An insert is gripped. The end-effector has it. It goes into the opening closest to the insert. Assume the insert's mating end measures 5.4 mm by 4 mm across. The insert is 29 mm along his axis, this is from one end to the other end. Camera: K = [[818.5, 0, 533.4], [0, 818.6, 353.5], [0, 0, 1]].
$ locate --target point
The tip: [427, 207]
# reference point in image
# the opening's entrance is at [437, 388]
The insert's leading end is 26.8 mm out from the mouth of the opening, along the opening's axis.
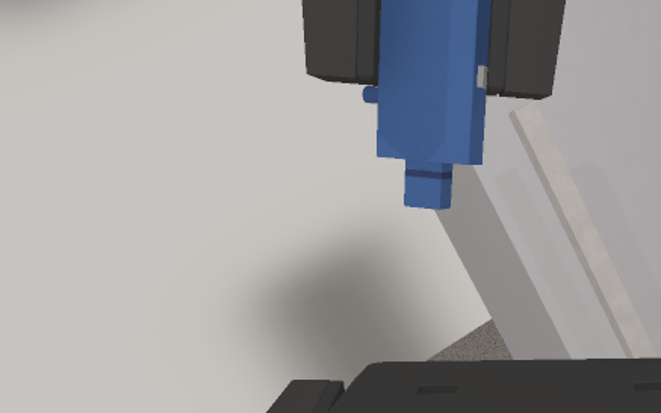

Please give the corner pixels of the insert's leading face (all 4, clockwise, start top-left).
[403, 206], [415, 204], [450, 208], [439, 210]
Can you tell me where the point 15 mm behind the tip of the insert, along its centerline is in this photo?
[432, 96]
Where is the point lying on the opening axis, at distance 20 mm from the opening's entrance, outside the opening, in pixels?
[430, 255]
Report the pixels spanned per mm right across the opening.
6.7
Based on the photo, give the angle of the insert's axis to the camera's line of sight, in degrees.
85
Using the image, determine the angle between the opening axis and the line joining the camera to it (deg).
73
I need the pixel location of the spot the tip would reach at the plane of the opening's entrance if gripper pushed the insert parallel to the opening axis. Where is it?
[436, 388]
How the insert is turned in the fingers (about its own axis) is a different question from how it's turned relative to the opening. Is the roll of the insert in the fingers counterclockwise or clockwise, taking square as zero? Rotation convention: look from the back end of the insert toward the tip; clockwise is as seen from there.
Clockwise
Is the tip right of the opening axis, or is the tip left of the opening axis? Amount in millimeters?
0 mm
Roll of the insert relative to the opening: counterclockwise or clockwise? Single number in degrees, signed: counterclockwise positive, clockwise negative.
-16
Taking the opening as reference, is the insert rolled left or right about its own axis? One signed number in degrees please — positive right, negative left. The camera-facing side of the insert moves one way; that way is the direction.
-16
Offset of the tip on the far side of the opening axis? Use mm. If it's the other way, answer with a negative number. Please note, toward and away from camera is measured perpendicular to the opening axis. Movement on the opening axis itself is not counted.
0
